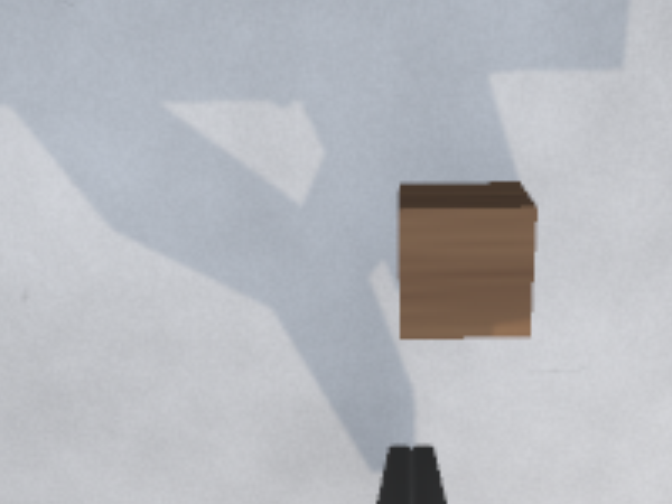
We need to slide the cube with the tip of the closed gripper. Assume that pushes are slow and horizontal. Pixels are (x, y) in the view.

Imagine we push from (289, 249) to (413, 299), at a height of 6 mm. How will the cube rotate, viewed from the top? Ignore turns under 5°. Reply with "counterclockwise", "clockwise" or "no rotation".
counterclockwise
